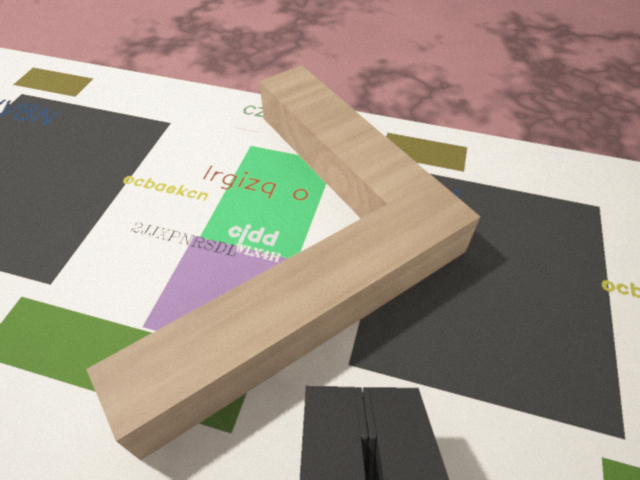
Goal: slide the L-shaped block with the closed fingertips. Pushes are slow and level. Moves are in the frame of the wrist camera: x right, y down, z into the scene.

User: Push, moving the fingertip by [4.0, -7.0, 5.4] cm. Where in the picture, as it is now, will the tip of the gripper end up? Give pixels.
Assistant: [457, 171]

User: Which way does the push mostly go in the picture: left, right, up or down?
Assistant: up

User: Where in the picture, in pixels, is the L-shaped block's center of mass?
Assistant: [321, 226]

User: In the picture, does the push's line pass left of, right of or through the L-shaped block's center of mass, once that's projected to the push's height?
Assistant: Right of it

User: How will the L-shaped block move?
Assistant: It slides, and turns counterclockwise by about 15° (seen from above).
